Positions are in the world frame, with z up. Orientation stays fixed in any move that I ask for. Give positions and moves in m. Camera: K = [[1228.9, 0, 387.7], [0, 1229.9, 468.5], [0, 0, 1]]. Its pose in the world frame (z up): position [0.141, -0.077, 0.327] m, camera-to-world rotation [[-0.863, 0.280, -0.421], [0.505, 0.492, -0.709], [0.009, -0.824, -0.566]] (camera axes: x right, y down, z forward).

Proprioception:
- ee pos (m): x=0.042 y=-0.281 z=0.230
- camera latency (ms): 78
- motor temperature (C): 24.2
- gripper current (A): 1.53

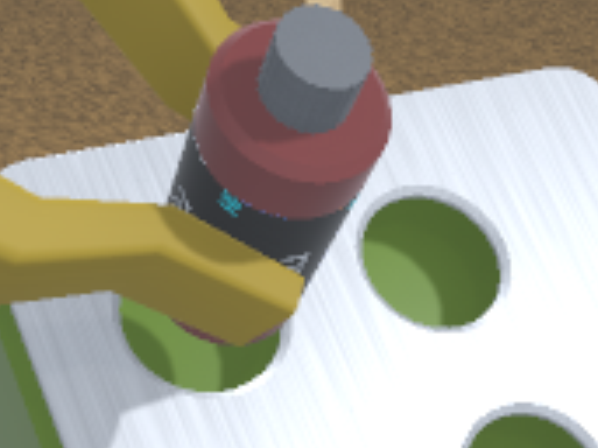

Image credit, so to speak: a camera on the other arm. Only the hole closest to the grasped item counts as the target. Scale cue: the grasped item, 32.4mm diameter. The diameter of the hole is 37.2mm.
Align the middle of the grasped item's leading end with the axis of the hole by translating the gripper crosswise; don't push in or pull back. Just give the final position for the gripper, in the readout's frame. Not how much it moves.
x=0.044 y=-0.281 z=0.230

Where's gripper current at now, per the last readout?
1.53 A
